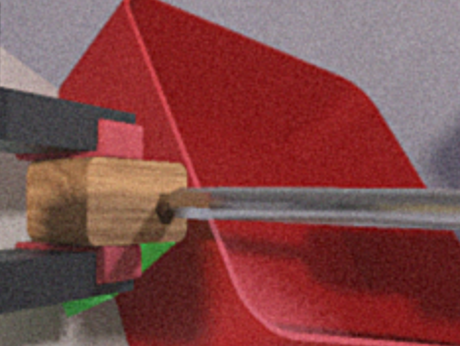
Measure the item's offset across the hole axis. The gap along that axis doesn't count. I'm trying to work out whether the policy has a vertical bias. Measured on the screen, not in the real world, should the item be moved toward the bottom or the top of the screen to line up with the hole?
Bottom
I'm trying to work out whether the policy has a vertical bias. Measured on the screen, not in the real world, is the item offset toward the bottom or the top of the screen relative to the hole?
Top
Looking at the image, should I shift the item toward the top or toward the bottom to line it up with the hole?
Shift it toward the bottom of the image.
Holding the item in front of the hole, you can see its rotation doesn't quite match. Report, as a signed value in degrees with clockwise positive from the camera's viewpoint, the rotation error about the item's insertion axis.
-17 degrees
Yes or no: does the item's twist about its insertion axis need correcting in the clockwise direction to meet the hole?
Yes
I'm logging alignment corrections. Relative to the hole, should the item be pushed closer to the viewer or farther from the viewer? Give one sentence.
It should be pushed closer to the viewer.
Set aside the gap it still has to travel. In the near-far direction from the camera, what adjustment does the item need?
Move it nearer the camera.
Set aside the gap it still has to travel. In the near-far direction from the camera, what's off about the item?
It's too far from the camera.
